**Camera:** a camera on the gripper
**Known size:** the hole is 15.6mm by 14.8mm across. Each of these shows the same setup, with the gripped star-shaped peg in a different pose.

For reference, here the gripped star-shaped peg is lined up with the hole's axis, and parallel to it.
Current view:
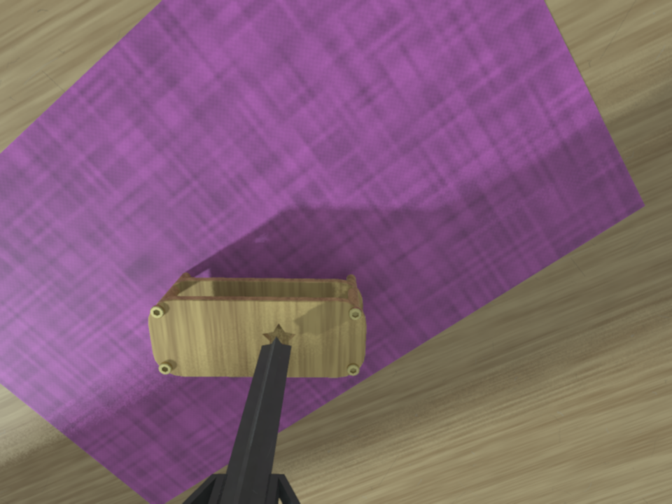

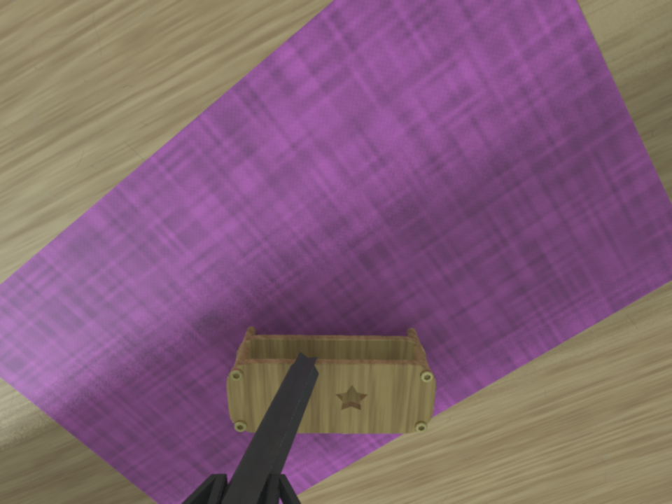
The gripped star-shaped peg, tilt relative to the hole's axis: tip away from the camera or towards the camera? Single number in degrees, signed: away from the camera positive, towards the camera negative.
+6

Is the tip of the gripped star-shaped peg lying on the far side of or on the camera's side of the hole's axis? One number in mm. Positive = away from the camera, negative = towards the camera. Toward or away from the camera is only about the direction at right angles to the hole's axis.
-23.1

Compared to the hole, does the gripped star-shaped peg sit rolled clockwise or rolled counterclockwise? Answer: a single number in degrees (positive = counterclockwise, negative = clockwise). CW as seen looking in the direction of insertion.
+24
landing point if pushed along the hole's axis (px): (307, 357)

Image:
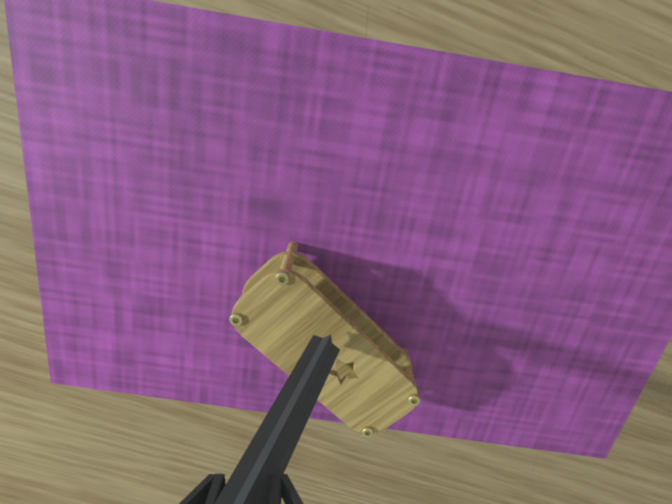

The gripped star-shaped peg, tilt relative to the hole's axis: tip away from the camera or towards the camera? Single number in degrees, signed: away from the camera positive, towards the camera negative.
-2

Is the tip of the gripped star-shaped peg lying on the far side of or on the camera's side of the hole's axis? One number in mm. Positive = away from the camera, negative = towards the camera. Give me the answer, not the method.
-20.8

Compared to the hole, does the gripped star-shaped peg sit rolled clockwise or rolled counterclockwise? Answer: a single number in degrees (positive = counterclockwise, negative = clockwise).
+23
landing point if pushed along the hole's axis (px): (326, 332)

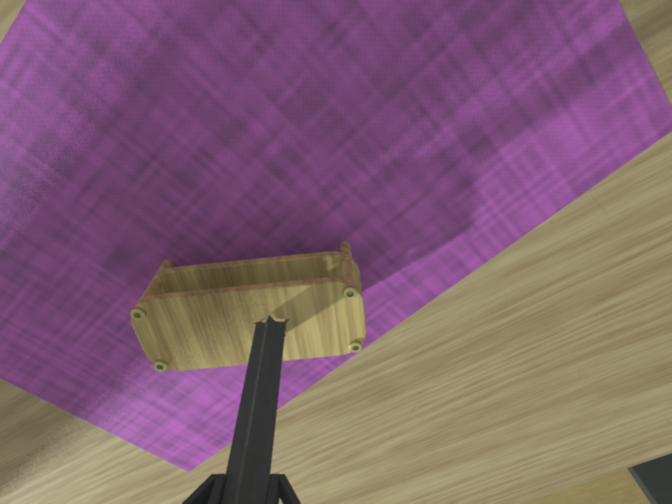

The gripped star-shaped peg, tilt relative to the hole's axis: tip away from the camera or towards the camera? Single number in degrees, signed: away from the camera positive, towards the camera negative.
0

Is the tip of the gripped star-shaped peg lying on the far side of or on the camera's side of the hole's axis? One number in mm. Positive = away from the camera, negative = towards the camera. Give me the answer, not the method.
0.0

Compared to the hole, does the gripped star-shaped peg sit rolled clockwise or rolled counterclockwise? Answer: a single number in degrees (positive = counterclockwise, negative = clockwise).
0
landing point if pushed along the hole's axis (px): (272, 325)
